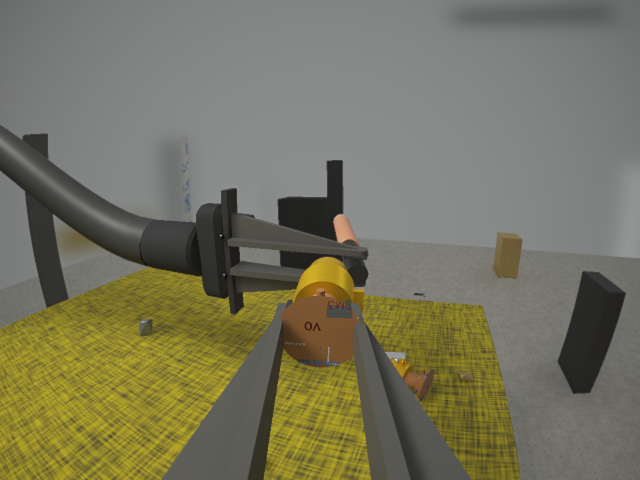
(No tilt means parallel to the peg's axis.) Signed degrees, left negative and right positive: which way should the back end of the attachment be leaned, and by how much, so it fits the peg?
+4°
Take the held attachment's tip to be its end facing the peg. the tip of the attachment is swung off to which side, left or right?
right
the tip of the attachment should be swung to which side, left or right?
left
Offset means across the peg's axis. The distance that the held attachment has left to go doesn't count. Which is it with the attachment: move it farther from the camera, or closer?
Move it farther from the camera, 11 mm.
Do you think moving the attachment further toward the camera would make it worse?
Yes
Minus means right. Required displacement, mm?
-19 mm
